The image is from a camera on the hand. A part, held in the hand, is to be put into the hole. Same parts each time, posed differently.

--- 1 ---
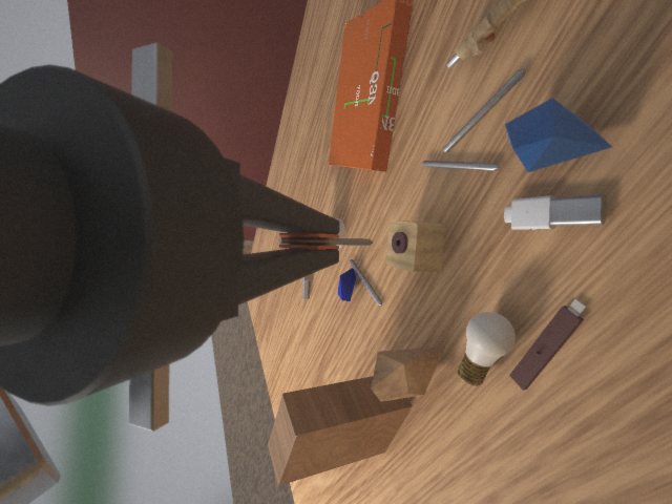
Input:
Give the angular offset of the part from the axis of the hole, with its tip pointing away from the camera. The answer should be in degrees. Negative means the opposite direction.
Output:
0

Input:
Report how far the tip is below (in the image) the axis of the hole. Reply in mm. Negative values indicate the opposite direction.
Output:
0

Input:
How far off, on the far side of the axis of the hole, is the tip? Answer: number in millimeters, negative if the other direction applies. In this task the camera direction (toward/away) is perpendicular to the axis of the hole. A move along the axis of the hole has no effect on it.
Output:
0

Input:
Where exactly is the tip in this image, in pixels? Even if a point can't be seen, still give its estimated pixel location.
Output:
(372, 242)

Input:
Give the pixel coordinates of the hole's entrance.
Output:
(398, 242)

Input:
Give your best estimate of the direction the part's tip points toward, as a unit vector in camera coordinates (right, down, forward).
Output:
[0.89, 0.01, 0.46]

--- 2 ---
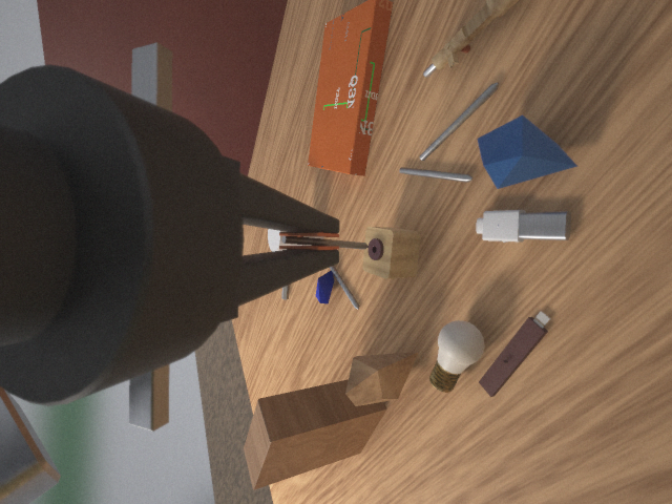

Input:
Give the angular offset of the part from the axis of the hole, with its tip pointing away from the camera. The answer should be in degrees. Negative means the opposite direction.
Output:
6

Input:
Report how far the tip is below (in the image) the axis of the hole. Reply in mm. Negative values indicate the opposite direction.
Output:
-2

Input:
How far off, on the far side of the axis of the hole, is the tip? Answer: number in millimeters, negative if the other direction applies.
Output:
-3

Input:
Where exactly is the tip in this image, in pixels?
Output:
(367, 246)

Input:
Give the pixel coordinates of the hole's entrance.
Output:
(374, 249)

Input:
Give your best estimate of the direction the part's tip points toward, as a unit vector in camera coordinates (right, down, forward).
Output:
[0.81, 0.06, 0.59]

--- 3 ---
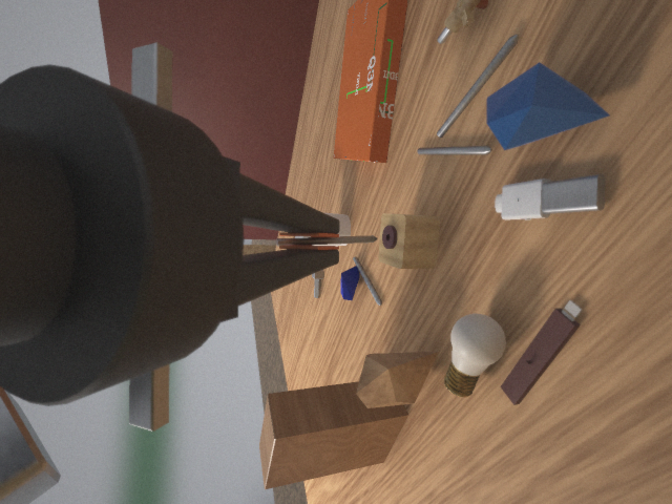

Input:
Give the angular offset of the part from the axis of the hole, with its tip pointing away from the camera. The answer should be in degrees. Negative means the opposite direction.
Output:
-5

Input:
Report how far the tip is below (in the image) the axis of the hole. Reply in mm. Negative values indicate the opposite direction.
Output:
1

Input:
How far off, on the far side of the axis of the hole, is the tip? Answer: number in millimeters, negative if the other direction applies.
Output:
4

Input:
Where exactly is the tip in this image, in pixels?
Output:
(376, 238)

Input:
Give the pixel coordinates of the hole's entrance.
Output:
(387, 237)

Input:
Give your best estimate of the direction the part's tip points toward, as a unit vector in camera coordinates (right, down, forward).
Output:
[0.96, -0.04, 0.27]

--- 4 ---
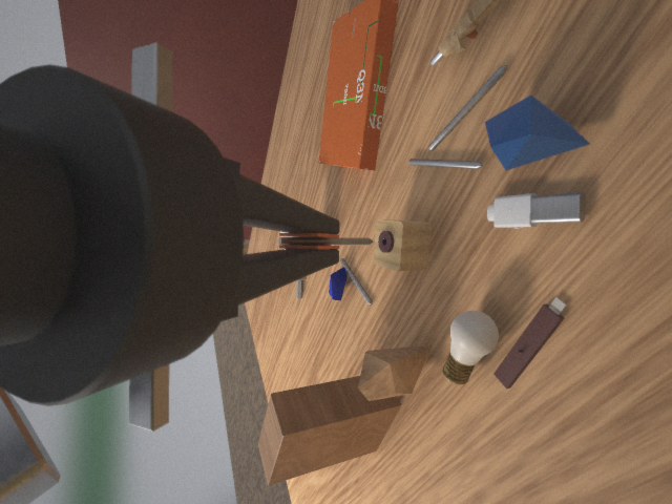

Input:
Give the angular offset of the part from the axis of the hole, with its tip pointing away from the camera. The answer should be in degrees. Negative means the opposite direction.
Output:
0

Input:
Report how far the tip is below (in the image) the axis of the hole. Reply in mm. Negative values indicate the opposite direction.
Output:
0

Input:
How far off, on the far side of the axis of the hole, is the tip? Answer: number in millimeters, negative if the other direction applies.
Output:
-4

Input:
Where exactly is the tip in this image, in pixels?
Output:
(372, 241)

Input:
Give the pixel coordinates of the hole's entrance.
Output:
(384, 241)

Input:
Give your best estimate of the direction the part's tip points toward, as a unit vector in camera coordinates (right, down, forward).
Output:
[0.89, 0.00, 0.46]
